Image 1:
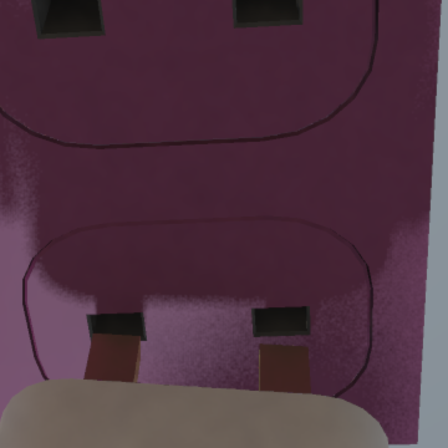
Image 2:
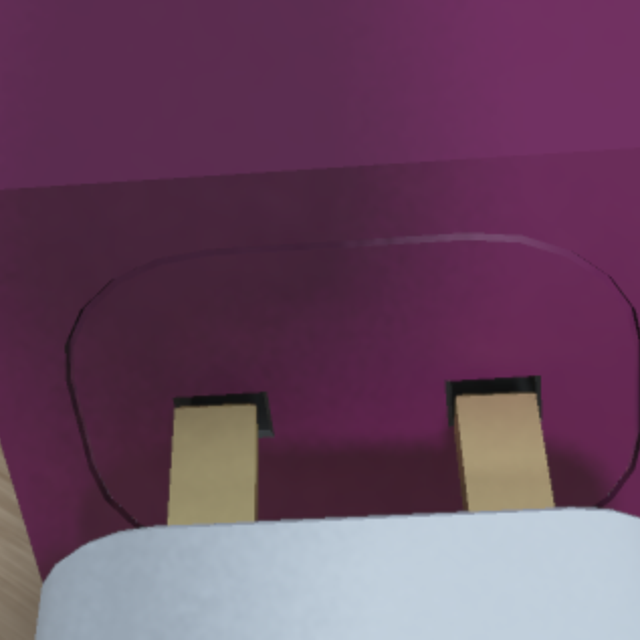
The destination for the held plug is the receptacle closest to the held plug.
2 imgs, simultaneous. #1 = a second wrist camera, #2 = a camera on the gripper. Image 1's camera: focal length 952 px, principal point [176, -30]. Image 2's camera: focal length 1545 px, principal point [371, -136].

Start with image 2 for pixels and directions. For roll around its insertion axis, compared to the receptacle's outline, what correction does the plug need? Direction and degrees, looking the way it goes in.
Counterclockwise 5°

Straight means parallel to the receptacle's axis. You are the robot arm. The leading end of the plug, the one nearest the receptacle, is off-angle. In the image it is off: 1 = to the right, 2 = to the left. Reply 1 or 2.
2

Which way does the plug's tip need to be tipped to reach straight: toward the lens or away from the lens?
Away from the lens, by 4°.

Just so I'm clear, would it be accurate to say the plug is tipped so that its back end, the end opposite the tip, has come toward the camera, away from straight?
No

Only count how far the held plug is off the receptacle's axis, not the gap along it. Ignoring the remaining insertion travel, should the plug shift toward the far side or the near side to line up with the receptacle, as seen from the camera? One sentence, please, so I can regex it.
It should shift toward the far side.

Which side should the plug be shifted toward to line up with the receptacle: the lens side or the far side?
the far side

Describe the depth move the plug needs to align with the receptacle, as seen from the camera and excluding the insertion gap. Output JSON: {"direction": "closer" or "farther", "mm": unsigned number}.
{"direction": "farther", "mm": 2}
